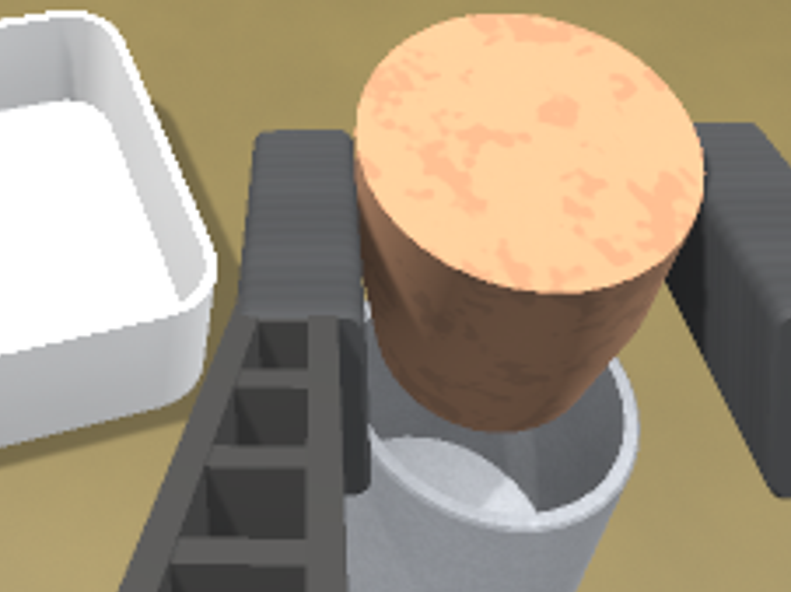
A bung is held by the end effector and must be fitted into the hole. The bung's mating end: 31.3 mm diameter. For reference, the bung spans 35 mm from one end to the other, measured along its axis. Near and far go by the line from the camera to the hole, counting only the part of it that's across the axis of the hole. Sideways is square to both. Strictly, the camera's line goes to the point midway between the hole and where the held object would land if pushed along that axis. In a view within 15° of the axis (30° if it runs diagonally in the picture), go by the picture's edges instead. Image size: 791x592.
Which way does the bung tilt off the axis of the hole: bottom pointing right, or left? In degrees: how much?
2° right
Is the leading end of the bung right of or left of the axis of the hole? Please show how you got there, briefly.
Bottom at [483, 327], hole at [488, 385]
Gap along the axis ≈ 9.6 mm
Pushed straight in, it lands at [467, 377]
Its miss has a component of 22.0 px left
Scale that way ≈ 8.88 px/mm
Offset = 22.0 / 8.88 = 2.5 mm
Final answer: left
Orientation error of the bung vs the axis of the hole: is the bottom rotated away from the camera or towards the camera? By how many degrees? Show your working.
If it were straight, the bung would be seen about 40° from end-on
It's seen about 31° from end-on
Its upper end leans 40 - 31 = 9° towards the camera, so its bottom points away from the camera
Final answer: 9° away
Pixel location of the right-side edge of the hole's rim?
[622, 442]
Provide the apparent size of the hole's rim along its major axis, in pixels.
285
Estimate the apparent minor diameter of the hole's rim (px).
217
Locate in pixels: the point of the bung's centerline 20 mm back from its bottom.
[506, 229]
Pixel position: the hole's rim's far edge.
[519, 288]
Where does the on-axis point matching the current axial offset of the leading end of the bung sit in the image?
[505, 335]
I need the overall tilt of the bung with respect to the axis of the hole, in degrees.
9
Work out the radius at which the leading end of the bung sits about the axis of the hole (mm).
2.5
